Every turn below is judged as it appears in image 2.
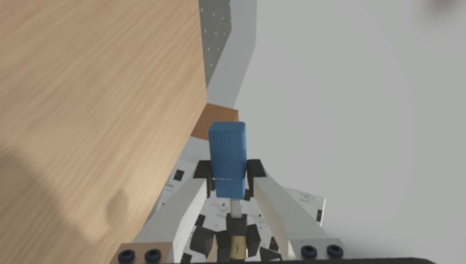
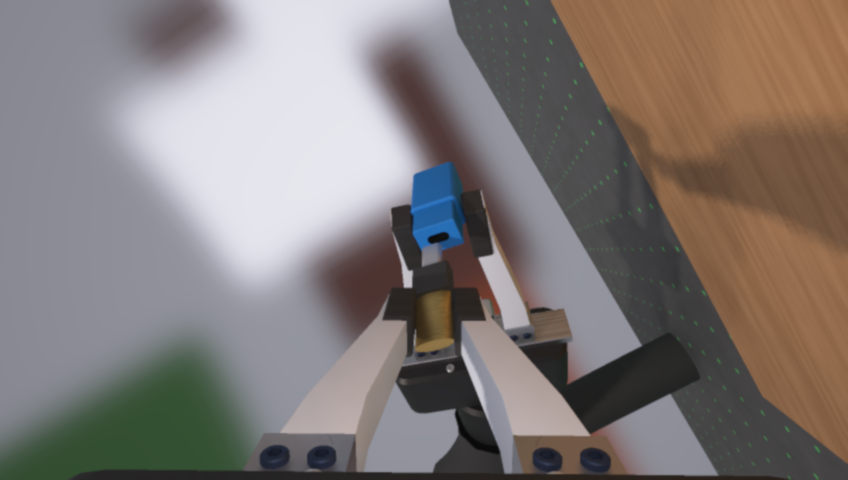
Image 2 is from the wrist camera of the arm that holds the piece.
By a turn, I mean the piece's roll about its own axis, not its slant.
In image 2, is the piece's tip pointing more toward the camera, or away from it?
away
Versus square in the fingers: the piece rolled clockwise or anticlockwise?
anticlockwise
